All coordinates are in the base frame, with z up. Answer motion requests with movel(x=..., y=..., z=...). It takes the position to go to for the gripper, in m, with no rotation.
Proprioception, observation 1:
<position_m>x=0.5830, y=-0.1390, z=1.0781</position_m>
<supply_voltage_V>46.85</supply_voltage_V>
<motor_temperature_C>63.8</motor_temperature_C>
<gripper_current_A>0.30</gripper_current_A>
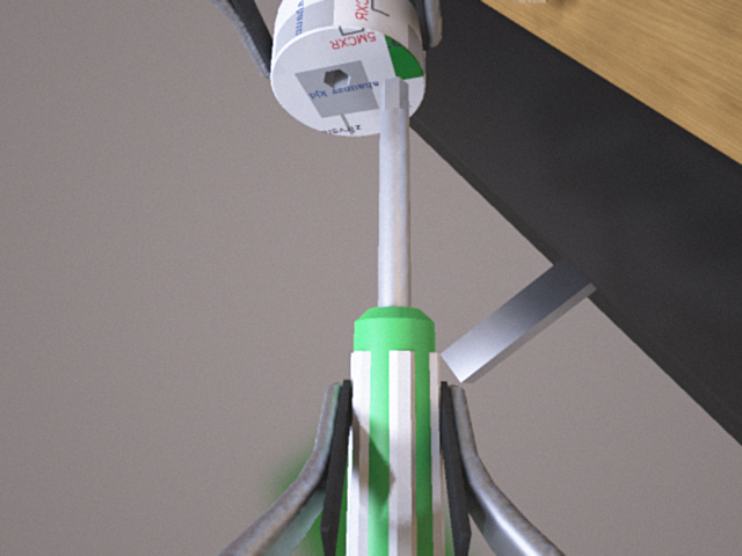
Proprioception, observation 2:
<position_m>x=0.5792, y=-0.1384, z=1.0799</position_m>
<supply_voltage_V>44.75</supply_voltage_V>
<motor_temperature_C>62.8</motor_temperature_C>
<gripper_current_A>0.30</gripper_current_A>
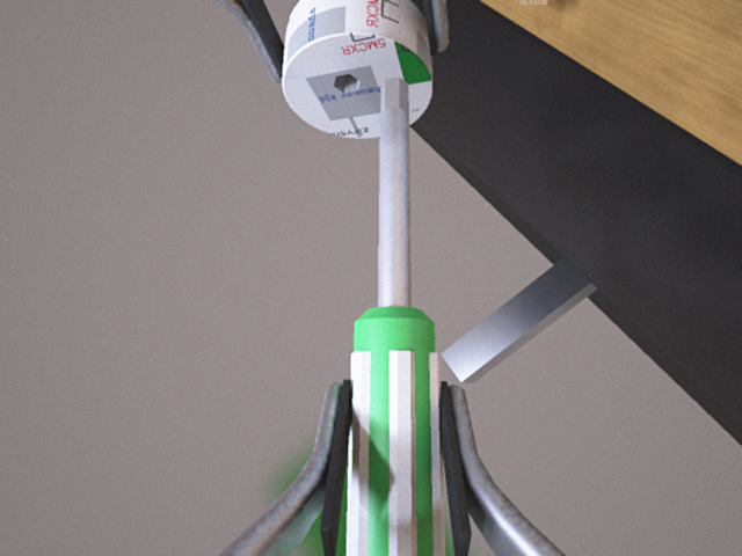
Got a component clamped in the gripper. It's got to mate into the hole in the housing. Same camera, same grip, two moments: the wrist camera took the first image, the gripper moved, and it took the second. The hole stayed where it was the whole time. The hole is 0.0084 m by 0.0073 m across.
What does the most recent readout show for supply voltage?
44.75 V
